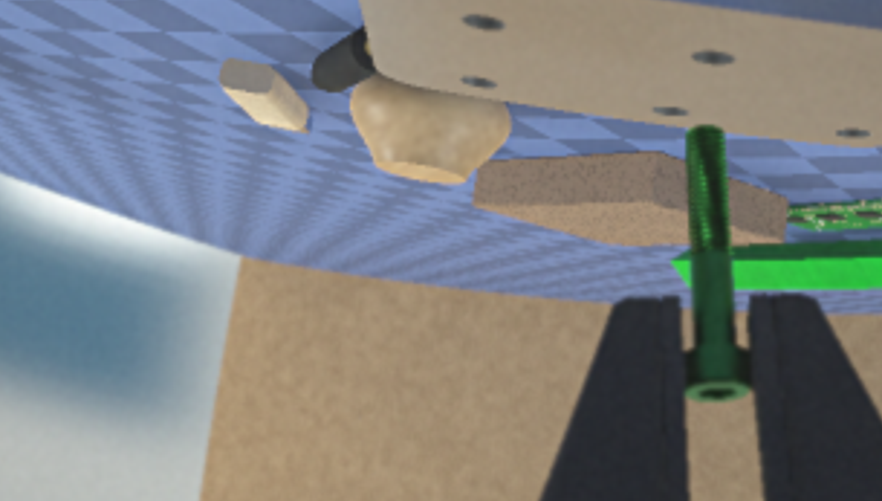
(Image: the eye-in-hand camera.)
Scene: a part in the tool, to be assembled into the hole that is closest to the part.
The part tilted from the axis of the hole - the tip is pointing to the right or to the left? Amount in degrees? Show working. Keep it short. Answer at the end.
Tip at (704, 134)
30 mm back along its center line: (716, 365)
If it were straight, that would be at (680, 379)
The difference has a component of 32.5 px to the right
At about 9.05 px/mm, that's 32.5 / 9.05 = 3.6 mm
Its back end leans asin(3.6 / 30) = 7° that way, so its tip points to the left
=> 7 degrees left
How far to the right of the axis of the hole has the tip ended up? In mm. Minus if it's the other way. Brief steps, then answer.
Tip at (704, 134), hole at (713, 58)
Gap along the axis ≈ 9.9 mm
Pushed straight in, it lands at (711, 57)
Its miss has a component of 1.8 px to the left
Scale that way ≈ 8.02 px/mm
Offset = 1.8 / 8.02 = 0.2 mm
=> -0.2
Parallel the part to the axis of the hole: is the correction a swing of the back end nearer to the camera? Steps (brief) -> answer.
If it were straight, the part would be seen about 76° from end-on
It's seen about 58° from end-on
Its back end leans 76 - 58 = 18° nearer to the camera, so its tip points further from the camera
=> no
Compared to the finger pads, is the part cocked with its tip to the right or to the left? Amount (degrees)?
0 degrees
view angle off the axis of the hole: 72 degrees
